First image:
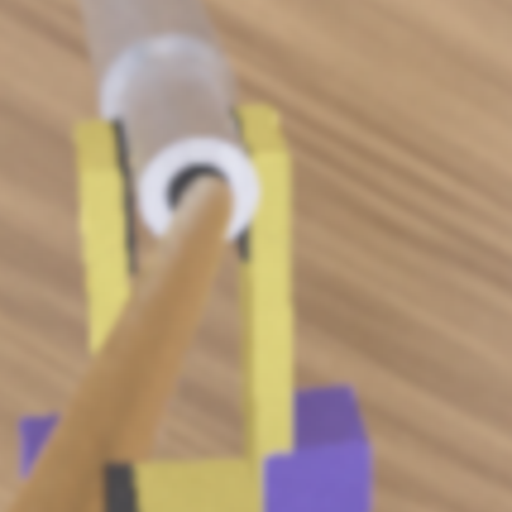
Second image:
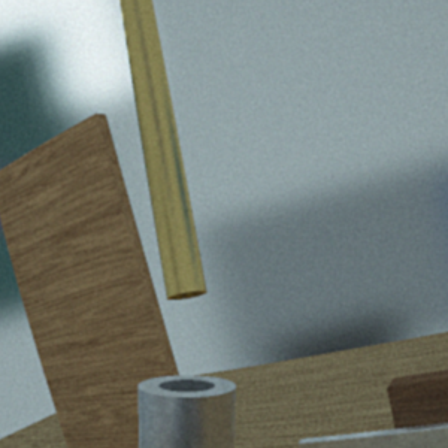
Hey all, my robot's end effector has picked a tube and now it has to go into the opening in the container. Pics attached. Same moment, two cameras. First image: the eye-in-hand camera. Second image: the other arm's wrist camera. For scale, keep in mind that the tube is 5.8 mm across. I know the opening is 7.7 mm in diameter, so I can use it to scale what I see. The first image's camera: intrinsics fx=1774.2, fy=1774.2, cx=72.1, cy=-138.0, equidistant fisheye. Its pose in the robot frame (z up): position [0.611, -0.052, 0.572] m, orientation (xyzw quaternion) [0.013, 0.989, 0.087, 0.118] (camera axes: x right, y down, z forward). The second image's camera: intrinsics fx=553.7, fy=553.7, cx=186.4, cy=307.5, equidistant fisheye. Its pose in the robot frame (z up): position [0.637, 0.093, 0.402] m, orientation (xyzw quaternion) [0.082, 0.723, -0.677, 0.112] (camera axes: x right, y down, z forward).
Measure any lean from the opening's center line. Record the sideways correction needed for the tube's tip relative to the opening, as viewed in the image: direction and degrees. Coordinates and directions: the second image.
Left, 10°

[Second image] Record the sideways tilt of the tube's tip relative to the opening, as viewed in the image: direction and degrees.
Right, 10°

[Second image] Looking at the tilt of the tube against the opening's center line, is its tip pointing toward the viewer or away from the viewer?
toward

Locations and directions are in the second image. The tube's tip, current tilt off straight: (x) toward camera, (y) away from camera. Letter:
x

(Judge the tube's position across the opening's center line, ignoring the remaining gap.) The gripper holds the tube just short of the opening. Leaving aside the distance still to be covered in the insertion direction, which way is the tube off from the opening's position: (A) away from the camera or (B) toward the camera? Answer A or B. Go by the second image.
A

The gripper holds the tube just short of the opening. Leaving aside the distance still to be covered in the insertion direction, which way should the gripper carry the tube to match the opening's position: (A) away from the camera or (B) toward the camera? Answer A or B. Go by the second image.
B
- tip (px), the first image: [210, 203]
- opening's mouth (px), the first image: [199, 194]
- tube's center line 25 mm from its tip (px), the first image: [191, 245]
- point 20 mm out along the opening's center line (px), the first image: [221, 264]
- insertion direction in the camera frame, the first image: [-0.04, -0.18, 0.98]
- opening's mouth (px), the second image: [186, 385]
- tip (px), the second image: [186, 295]
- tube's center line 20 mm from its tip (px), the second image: [164, 165]
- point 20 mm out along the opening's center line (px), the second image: [186, 237]
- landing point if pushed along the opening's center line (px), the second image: [186, 379]
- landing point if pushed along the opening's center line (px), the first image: [197, 164]
